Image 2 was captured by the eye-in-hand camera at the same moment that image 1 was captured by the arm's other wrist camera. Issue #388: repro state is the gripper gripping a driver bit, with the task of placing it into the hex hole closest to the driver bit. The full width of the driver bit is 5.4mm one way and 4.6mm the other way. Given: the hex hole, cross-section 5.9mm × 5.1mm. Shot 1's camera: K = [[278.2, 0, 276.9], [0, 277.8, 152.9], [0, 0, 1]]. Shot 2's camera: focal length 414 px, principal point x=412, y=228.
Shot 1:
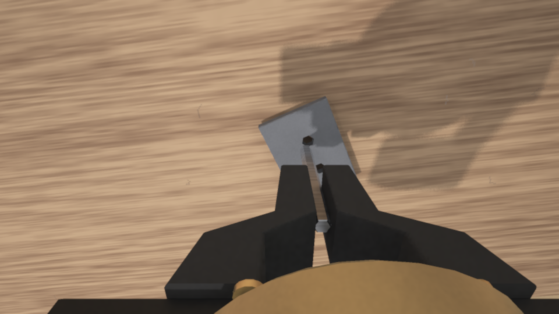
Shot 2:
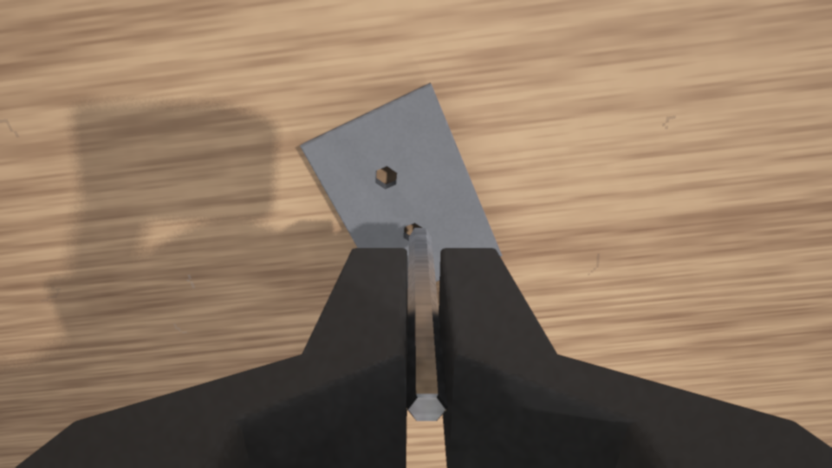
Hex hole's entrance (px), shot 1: x=308, y=141
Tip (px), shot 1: x=305, y=149
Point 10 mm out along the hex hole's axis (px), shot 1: x=310, y=150
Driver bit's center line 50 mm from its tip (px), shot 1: x=321, y=222
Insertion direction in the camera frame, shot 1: [0.00, -0.44, 0.90]
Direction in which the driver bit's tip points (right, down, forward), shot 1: [0.00, -0.44, 0.90]
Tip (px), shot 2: x=420, y=236
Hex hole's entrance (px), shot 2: x=413, y=233
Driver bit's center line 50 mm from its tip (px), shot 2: x=426, y=397
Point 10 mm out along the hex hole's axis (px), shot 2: x=413, y=251
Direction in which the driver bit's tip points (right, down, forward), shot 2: [0.00, -0.40, 0.92]
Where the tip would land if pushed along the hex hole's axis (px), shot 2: x=419, y=226
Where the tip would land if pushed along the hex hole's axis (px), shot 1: x=304, y=144

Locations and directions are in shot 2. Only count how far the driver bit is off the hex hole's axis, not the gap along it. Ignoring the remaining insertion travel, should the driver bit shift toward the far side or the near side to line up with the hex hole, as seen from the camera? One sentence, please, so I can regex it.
It should shift toward the far side.

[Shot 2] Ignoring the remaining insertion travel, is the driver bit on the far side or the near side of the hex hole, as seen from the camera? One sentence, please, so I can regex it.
It is on the near side.

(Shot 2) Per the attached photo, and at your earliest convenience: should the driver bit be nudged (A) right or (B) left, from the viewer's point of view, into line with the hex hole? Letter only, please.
B

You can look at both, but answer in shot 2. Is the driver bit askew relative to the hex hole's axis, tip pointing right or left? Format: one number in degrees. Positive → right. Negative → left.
0.0
